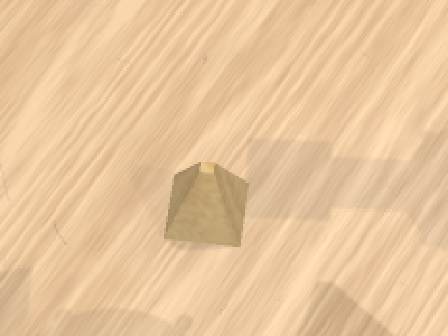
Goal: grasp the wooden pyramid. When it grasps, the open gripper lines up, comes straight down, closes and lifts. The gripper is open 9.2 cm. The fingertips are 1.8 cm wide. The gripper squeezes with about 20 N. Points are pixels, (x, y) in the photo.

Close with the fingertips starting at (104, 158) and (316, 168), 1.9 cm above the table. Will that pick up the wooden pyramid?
Yes.
